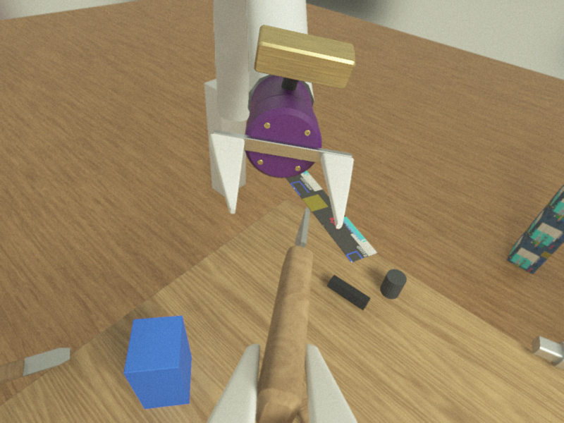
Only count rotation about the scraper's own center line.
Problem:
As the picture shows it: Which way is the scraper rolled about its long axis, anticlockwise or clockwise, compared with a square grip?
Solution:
clockwise
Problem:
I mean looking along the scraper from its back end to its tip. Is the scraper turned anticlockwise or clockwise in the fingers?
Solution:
clockwise
